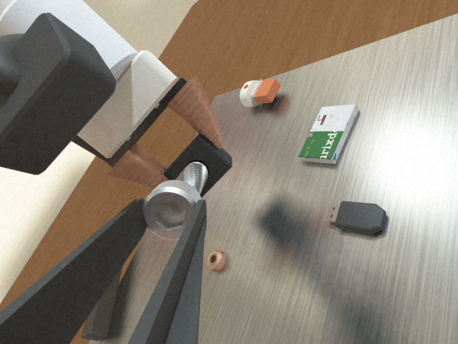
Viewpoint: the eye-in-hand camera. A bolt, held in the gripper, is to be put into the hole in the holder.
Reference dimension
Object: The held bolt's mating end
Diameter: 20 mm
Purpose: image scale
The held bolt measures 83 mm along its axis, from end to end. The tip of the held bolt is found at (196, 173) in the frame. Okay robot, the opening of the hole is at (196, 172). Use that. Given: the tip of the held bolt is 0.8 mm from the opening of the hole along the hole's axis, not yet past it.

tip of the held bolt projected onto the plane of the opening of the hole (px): (196, 173)
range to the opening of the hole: 22.9 cm
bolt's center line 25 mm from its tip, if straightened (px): (192, 180)
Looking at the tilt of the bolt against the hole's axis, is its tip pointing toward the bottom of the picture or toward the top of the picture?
up
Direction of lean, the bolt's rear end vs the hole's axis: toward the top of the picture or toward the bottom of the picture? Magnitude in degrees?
3° down
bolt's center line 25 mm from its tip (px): (190, 182)
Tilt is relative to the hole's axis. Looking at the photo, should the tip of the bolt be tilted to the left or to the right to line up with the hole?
To the left.
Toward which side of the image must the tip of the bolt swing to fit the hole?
Left
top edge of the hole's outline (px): (196, 159)
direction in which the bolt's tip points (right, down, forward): [0.06, -0.27, 0.96]
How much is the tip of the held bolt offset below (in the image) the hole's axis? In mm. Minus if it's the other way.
0.4
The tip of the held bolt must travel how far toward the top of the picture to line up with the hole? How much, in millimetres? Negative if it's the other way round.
0.4
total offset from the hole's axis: 0.4 mm
